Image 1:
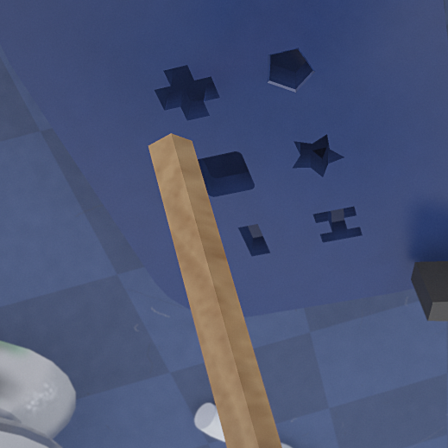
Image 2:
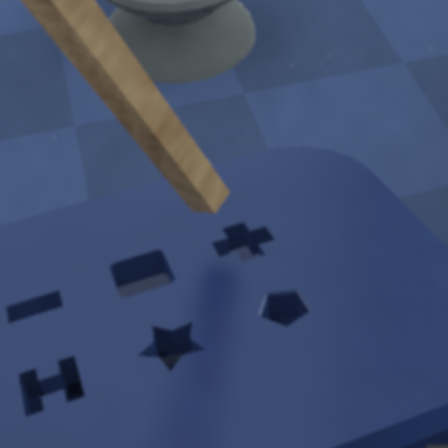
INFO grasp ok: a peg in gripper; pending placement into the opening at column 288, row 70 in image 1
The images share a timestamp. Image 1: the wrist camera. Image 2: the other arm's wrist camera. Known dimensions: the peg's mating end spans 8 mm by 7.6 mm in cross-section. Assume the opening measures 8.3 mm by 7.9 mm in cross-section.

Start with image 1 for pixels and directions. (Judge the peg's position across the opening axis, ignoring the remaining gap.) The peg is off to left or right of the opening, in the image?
Left
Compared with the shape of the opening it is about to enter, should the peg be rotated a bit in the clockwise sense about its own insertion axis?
Yes
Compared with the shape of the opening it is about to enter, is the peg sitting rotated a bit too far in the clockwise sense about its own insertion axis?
No
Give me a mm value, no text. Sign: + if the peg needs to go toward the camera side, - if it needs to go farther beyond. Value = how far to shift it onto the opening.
14
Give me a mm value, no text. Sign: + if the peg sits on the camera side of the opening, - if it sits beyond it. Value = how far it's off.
-14
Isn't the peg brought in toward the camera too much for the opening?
No
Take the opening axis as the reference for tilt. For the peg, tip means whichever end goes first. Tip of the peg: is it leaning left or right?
Left.
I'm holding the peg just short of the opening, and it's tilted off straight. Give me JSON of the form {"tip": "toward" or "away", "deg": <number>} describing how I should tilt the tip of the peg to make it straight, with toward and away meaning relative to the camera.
{"tip": "away", "deg": 14.9}
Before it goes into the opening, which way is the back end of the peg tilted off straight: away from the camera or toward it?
The back end is tilted 14.9° away from the camera.
